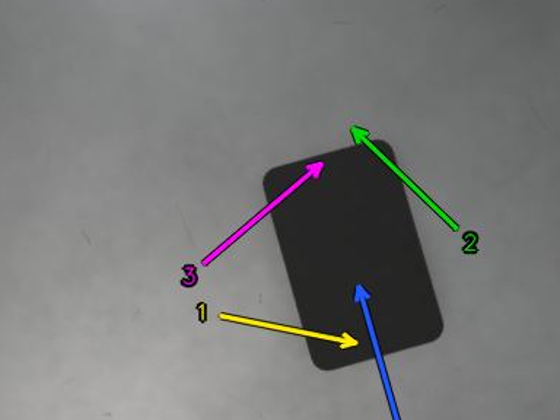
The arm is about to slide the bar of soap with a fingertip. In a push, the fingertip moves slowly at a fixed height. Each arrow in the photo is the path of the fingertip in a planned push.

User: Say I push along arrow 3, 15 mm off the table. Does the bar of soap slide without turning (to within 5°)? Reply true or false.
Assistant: false
